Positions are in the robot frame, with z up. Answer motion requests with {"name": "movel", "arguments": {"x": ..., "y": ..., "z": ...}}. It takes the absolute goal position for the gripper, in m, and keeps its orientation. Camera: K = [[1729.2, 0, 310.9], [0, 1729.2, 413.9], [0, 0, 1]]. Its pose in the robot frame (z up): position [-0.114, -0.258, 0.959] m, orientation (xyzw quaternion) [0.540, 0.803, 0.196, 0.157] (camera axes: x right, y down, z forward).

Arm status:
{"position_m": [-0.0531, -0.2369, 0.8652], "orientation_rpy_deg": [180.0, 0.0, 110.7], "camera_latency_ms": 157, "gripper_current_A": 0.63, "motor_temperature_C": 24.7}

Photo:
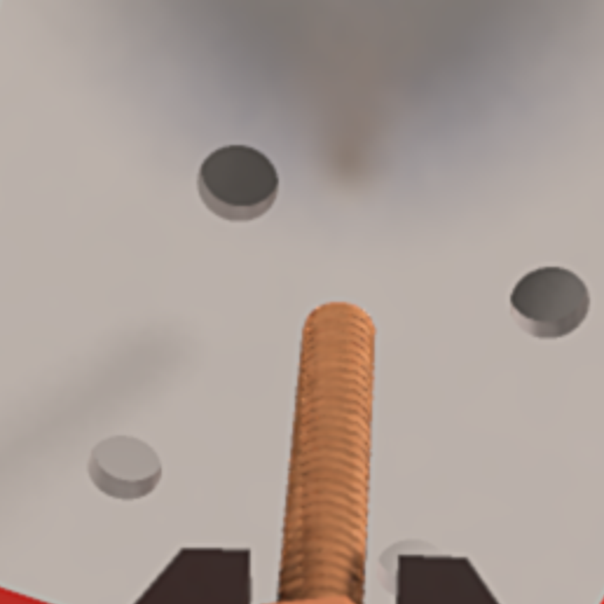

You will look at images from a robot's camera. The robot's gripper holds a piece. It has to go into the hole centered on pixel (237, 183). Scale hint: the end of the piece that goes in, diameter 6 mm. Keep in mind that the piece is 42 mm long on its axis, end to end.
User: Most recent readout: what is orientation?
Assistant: [180.0, 0.0, 110.7]
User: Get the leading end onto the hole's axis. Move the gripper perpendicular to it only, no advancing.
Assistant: {"name": "movel", "arguments": {"x": -0.0544, "y": -0.2477, "z": 0.8652}}
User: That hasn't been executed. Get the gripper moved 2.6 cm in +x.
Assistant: {"name": "movel", "arguments": {"x": -0.0271, "y": -0.2369, "z": 0.8652}}
